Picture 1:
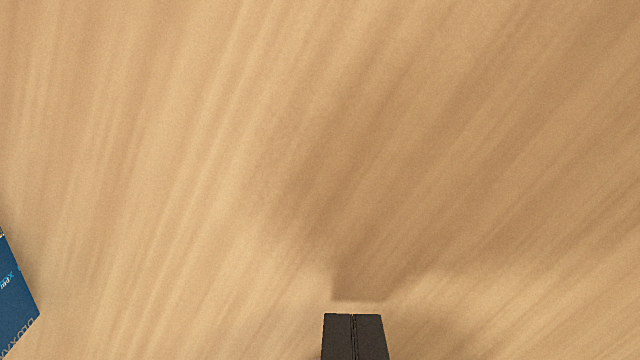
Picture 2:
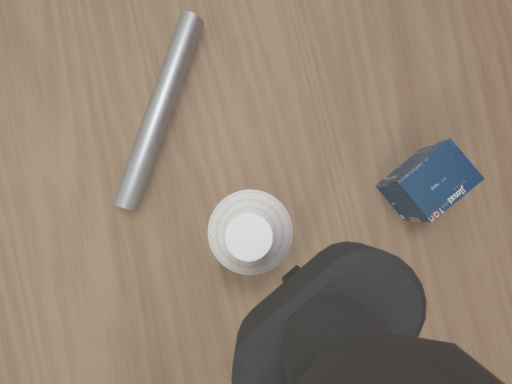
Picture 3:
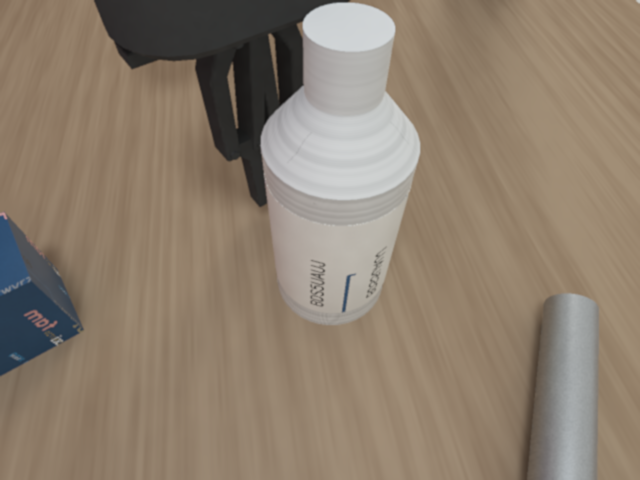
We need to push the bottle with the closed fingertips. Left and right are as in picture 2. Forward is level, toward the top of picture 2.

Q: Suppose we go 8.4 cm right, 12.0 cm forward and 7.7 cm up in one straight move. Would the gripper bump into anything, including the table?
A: No
